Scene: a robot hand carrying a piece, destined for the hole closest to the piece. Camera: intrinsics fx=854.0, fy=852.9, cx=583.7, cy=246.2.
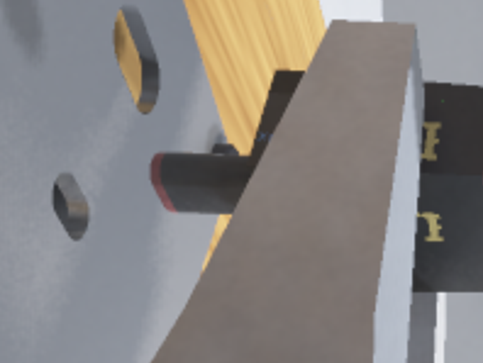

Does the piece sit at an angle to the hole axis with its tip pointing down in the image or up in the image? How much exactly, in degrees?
down, 2°
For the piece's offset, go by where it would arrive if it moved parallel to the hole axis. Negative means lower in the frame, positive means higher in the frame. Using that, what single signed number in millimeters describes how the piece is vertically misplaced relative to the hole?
+2.5 mm
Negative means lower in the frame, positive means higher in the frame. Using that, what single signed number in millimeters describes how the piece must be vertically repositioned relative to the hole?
-2.5 mm
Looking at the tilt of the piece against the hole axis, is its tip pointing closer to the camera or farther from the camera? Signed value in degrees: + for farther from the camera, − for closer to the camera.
3
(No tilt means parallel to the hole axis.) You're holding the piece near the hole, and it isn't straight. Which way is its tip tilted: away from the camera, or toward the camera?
away
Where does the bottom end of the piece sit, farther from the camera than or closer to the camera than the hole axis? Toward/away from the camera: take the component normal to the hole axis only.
closer
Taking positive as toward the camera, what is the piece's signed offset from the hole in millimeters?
+1.4 mm
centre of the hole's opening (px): (71, 206)
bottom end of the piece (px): (163, 182)
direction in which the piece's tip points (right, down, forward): [-1.00, -0.04, -0.05]
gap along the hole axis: 7.7 mm
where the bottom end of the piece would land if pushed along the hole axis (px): (64, 174)
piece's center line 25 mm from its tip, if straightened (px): (470, 206)
